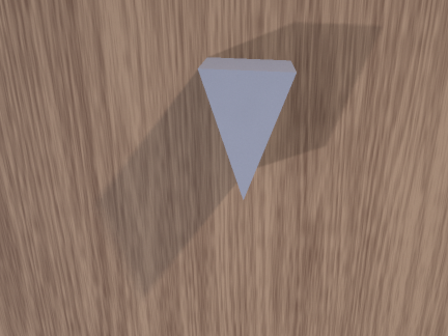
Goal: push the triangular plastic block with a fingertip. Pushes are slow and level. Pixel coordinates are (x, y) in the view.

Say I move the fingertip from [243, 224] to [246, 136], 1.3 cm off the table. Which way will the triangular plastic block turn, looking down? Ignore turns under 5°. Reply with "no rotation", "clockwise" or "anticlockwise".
no rotation
